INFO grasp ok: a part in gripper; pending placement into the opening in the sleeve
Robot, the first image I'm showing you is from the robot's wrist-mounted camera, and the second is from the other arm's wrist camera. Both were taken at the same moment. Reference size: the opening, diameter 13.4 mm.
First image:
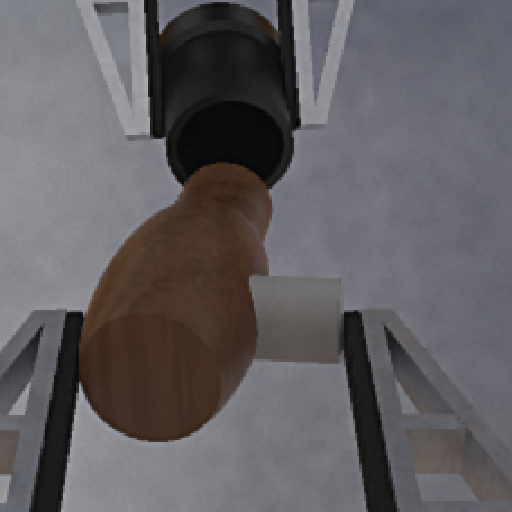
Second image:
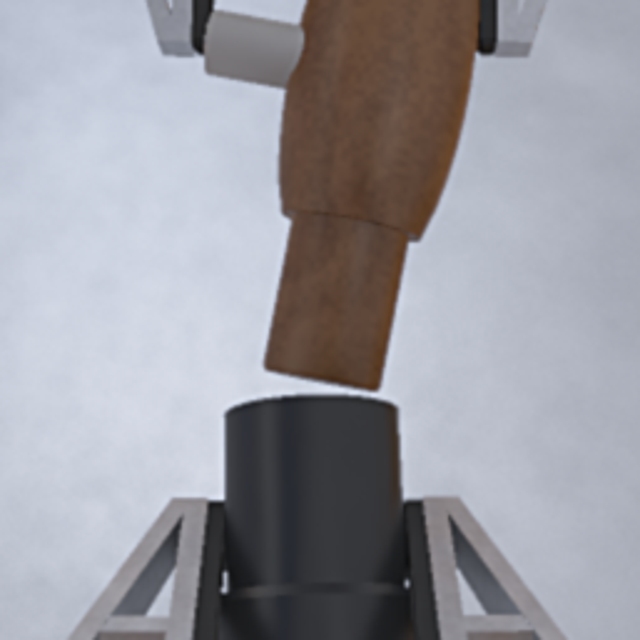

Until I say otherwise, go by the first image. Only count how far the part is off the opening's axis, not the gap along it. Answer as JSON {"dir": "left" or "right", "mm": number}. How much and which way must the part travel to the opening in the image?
{"dir": "right", "mm": 1.4}

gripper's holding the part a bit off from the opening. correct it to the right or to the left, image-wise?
to the right

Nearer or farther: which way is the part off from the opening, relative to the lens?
Farther

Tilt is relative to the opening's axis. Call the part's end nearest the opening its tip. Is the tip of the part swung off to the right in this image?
Yes.

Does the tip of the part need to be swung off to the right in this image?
No.

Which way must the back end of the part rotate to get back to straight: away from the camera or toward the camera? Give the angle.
Away from the camera, 13°

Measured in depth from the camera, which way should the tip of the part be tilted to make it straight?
Toward the camera

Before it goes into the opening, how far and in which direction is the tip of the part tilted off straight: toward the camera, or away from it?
13° away from the camera
